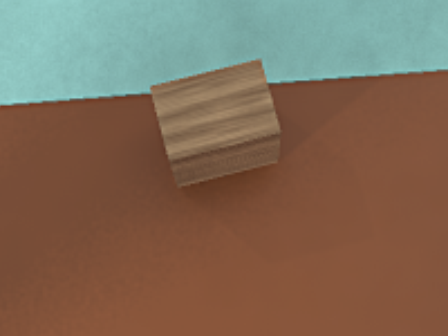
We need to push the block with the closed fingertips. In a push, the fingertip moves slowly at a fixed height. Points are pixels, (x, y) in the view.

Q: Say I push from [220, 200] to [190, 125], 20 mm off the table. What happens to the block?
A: It slides, and turns clockwise by about 40° (seen from above).
